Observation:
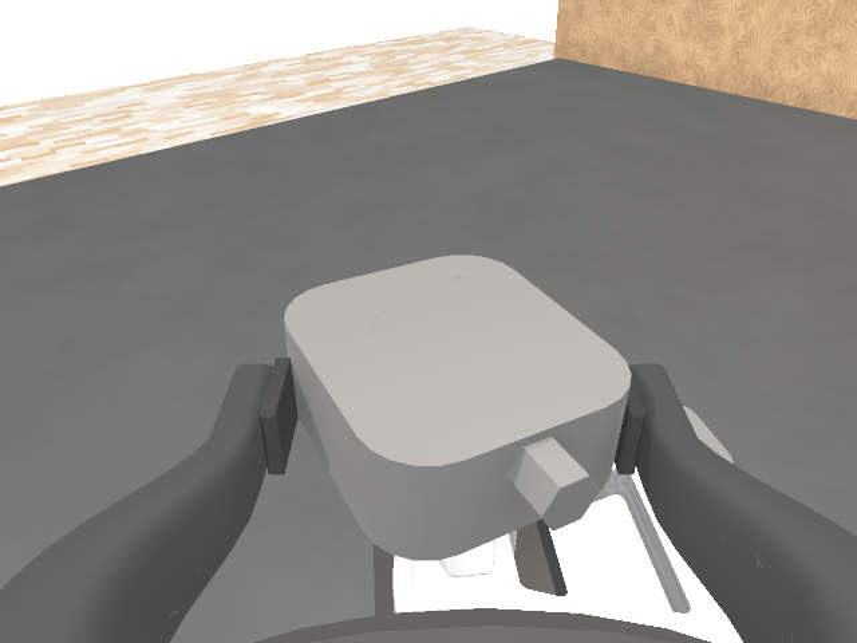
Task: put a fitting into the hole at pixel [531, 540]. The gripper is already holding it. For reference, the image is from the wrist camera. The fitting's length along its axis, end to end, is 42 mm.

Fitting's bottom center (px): (441, 532)
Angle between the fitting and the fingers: 89°
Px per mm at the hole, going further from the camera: 4.3
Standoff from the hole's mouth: 5 mm
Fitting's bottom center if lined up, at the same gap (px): (533, 523)
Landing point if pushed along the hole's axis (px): (441, 550)
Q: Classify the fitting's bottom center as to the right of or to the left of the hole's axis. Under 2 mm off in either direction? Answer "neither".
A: Left
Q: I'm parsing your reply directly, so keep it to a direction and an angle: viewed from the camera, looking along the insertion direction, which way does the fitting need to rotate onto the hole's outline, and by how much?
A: clockwise 23°
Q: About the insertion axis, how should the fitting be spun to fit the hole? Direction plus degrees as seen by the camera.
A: CW 23°
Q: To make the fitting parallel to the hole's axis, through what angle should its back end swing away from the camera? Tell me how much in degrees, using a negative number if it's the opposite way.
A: +1
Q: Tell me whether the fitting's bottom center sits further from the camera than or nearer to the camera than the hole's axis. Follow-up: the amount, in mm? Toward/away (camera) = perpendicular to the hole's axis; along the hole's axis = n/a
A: Nearer, 4 mm
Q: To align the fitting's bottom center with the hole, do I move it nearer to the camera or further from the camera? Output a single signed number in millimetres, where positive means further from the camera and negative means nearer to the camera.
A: +4
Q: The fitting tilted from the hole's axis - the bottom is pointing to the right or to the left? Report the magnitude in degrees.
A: Left, 1°
